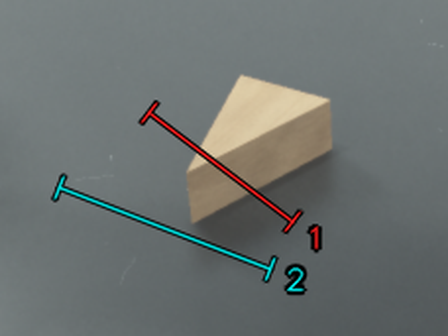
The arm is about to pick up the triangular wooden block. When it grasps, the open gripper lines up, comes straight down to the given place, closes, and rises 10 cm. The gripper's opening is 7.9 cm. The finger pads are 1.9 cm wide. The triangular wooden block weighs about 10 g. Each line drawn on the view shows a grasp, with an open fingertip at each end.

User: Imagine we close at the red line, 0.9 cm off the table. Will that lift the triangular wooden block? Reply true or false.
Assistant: true
